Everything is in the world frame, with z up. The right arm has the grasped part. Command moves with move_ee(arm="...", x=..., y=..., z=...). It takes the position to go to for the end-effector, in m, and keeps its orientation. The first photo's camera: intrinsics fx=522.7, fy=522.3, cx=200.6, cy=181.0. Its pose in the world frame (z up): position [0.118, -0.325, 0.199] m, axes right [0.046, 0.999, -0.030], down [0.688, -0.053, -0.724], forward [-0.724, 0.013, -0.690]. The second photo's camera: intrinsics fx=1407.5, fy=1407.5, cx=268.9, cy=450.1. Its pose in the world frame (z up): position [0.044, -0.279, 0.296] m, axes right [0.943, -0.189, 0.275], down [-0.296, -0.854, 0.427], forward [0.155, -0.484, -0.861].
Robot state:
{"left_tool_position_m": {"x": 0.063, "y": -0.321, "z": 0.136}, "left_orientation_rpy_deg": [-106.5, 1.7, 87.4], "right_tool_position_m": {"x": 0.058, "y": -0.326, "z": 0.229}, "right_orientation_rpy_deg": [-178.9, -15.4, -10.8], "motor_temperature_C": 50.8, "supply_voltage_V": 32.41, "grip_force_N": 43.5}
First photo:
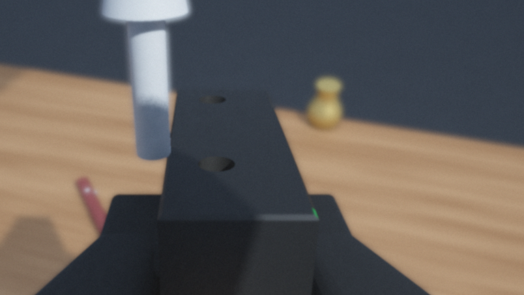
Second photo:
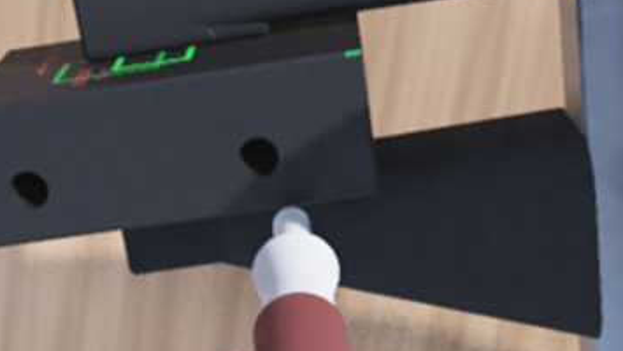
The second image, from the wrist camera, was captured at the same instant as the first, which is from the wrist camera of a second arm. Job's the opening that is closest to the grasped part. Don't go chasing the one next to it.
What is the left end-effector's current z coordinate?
0.136 m

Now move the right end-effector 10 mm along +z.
move_ee(arm="right", x=0.058, y=-0.326, z=0.239)
